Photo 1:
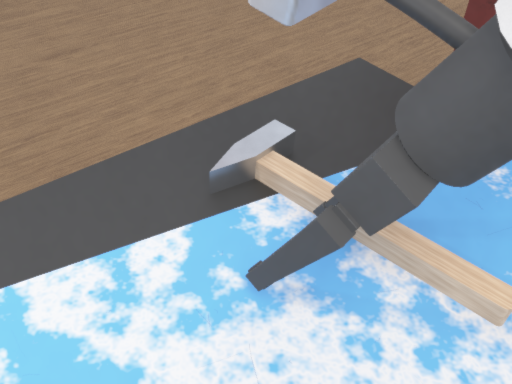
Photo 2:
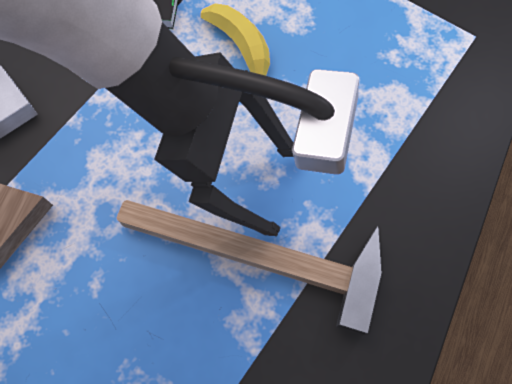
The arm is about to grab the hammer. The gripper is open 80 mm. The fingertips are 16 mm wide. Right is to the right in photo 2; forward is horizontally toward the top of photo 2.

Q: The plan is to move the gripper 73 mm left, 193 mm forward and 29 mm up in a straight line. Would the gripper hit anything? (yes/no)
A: no
